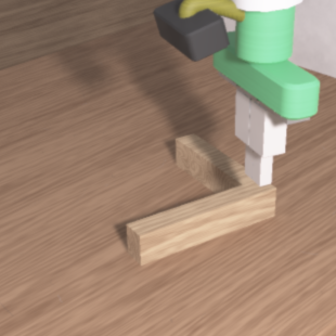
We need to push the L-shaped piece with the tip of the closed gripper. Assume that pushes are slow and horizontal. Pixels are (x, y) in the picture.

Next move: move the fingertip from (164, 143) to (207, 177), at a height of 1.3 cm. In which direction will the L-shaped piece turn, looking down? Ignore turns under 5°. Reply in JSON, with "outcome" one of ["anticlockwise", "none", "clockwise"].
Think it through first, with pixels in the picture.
In the picture, it goes mostly right.
The center of mass is at (210, 197).
The push's line passes above the center of mass.
Pushing right, above the center of mass, turns it clockwise.
Answer: {"outcome": "clockwise"}
